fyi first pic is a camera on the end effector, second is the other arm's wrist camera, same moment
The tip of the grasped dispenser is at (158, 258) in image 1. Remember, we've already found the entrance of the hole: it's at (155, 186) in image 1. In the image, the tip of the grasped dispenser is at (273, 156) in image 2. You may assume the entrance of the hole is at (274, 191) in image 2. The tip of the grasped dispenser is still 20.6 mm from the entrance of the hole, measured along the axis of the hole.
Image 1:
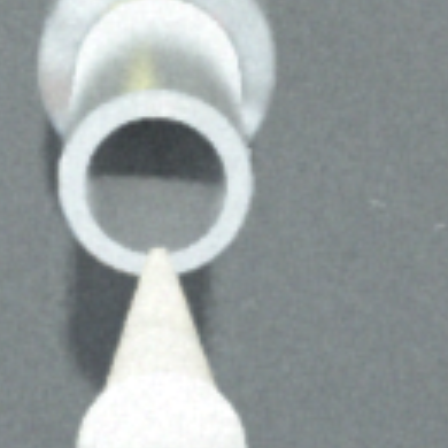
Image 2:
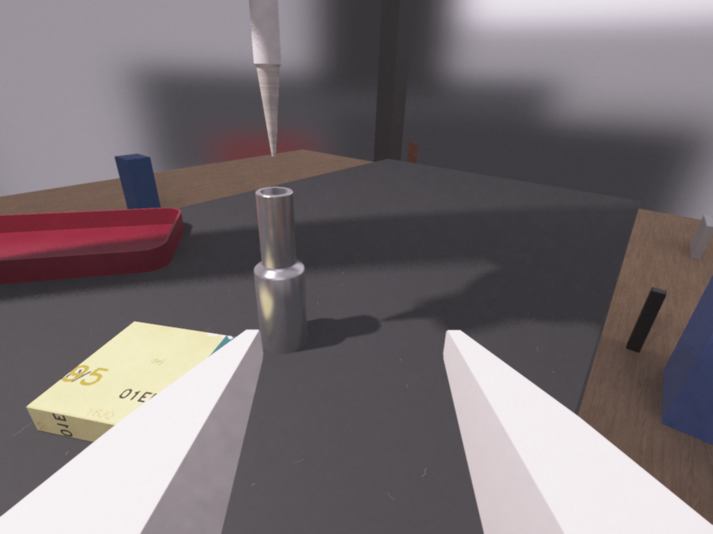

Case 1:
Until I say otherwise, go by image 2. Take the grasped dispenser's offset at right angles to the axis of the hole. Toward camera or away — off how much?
0.6 mm away from the camera.

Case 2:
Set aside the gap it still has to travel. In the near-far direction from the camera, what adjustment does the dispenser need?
Move it nearer the camera.

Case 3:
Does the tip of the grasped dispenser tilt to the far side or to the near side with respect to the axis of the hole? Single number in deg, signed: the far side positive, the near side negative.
-0.5

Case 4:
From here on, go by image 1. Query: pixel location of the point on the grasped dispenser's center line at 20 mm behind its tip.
(159, 329)

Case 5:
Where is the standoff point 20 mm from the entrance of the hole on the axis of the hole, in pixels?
(154, 245)

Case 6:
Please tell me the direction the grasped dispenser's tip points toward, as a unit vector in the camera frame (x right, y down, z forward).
[-0.02, -0.45, 0.89]

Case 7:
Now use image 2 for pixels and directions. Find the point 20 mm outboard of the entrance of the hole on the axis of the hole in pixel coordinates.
(272, 157)

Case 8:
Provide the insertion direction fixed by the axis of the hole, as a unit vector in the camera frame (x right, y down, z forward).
[-0.03, 0.89, 0.45]

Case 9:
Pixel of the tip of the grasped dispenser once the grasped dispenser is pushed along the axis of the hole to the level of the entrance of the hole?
(276, 191)

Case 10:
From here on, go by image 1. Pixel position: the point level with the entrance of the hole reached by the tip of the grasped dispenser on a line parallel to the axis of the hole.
(159, 197)
